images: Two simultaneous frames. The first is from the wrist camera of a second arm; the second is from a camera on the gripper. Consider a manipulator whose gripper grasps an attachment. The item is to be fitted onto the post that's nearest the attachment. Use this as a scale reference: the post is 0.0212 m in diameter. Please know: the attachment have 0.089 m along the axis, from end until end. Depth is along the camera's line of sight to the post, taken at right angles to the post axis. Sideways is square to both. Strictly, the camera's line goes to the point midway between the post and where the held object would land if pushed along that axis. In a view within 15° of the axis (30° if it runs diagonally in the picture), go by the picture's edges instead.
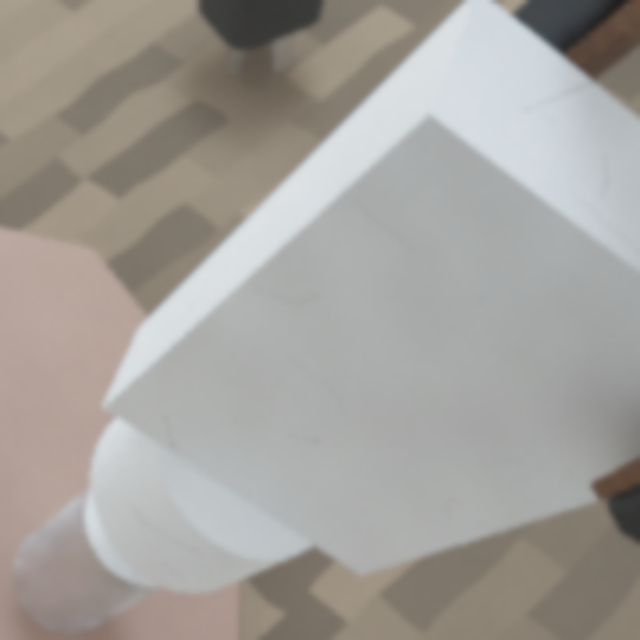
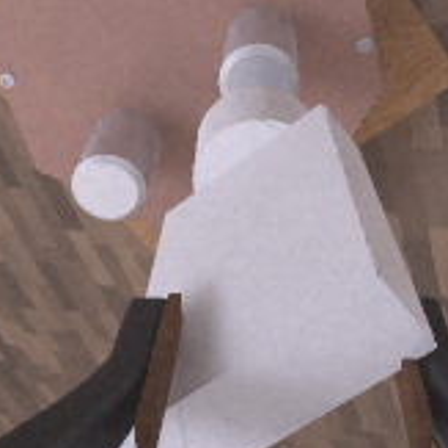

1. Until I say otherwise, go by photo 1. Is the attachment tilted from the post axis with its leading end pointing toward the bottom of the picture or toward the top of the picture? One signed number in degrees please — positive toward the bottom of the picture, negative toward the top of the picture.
-2.5

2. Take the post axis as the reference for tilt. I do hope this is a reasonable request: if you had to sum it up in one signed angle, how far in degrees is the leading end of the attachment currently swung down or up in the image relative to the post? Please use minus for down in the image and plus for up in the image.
+2.5°

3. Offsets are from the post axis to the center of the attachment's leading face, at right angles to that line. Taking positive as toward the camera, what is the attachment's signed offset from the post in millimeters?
+7 mm

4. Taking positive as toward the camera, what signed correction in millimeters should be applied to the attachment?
-7 mm

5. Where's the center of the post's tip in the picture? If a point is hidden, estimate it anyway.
(148, 521)

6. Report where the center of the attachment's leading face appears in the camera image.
(180, 496)

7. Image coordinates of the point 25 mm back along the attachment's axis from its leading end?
(272, 441)

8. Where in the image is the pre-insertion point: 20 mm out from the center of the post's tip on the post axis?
(207, 481)

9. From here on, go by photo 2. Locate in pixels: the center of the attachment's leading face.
(259, 143)

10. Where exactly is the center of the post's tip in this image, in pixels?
(258, 85)

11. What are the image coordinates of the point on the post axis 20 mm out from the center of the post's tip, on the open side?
(256, 115)

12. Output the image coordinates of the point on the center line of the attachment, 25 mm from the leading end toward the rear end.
(261, 192)

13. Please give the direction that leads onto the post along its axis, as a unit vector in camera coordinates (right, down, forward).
[0.00, -0.48, 0.88]

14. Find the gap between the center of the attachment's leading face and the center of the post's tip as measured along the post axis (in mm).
22

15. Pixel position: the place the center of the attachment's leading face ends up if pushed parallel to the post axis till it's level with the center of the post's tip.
(261, 109)

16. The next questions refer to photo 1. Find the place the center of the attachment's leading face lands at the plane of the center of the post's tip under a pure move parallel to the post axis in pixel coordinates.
(118, 539)

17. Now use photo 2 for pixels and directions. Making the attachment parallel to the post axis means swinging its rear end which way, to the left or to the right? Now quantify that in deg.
2.5° left

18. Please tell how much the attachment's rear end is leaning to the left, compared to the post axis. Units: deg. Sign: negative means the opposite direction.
-2.5
